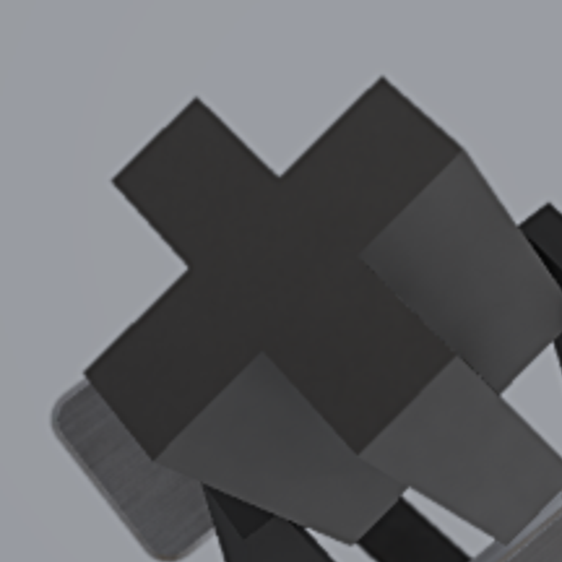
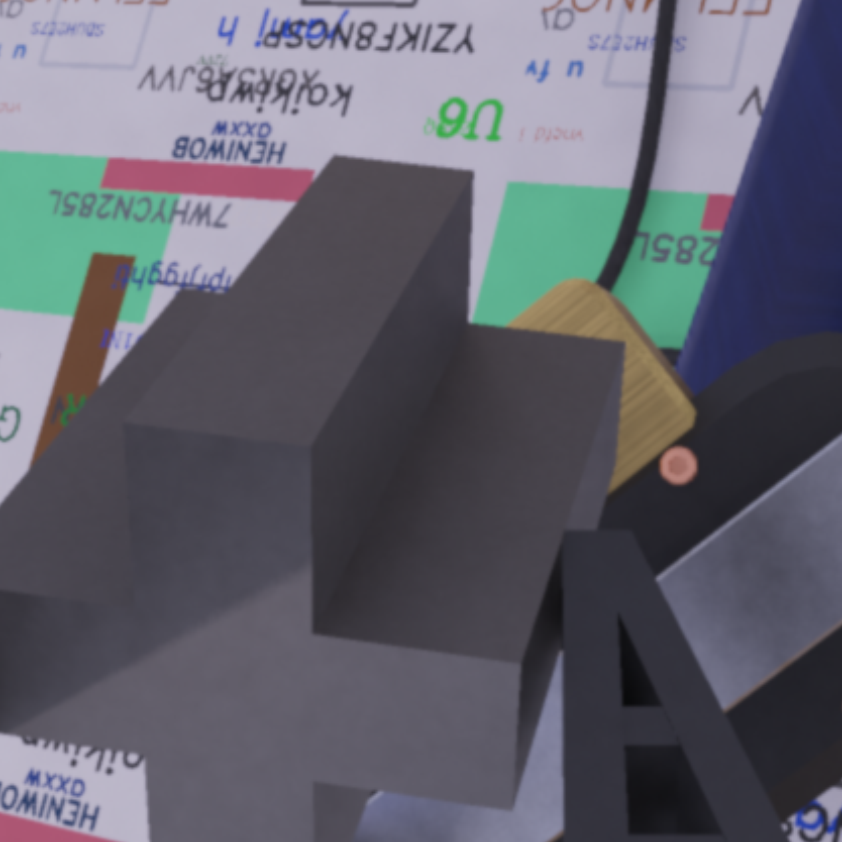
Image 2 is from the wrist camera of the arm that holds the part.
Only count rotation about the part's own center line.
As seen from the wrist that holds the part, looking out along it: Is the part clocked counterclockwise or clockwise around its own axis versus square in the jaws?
Clockwise
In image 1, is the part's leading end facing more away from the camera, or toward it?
Toward
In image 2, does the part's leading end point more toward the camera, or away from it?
Away
